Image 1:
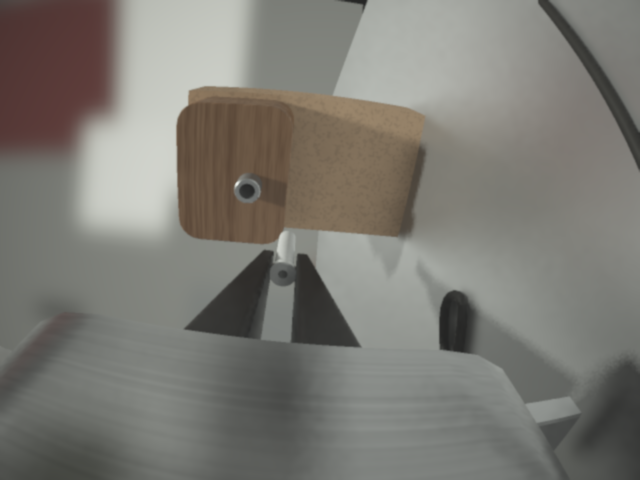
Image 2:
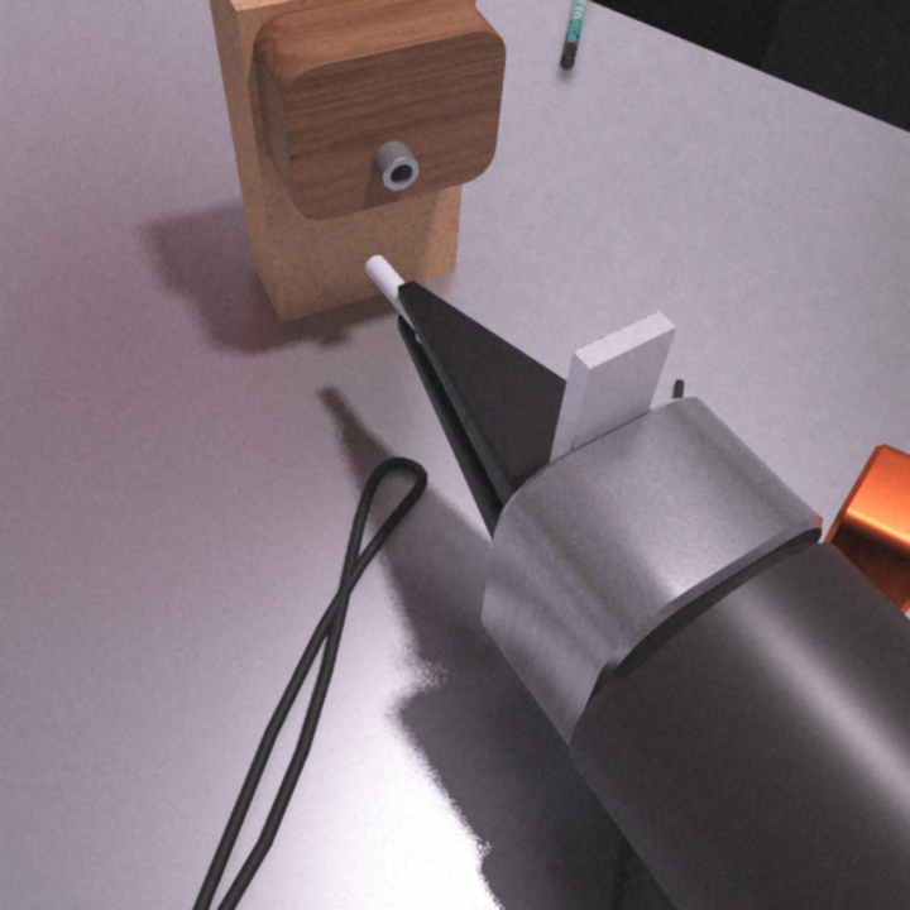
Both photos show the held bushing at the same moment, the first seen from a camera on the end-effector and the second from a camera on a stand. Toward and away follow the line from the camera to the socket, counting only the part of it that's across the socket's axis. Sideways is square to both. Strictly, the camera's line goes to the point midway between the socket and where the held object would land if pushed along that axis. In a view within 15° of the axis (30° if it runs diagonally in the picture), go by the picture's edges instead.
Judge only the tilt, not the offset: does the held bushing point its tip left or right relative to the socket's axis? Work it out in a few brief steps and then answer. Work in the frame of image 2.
Tip at (374, 264)
10 mm back along its center line: (391, 285)
If it were straight, that would be at (387, 287)
The difference has a component of 4.6 px right
At about 3.46 px/mm, that's 4.6 / 3.46 = 1.3 mm
Its tail end leans asin(1.3 / 10) = 7° that way, so its tip points left
Answer: Left
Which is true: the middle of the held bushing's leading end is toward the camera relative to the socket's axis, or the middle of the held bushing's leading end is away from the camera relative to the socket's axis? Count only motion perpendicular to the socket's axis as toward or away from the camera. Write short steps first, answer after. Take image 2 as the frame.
Image 2: tip at (374, 264), socket at (401, 174)
Image 1: tip at (287, 238), socket at (247, 191)
Let g be the gap along the axis, d the offset away from image 2's camera, and s the offset to the right in image 2
s ≈ -20.5 mm
In image 2 it looks 16.4 mm out along the axis: 0.7 g + 0.72 d + 0.04 s = 16.4
In image 1 it looks 12.1 mm out along the axis: 0.38 g - 0.61 d - 0.7 s = 12.1
Solving: g = 12.7 mm, d = 11.6 mm
Answer: Away
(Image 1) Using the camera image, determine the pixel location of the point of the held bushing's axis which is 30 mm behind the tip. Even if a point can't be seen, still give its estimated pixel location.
(283, 271)
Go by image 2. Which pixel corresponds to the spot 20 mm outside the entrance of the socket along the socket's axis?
(430, 218)
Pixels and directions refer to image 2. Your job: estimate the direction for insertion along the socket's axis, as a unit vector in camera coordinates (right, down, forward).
[-0.43, -0.76, 0.49]
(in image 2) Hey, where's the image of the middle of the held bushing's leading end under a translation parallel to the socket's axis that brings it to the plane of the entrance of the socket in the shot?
(358, 236)
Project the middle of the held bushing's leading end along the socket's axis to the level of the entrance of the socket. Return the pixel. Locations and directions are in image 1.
(288, 224)
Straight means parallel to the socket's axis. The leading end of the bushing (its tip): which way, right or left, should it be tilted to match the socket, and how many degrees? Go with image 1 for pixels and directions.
Left, 3°
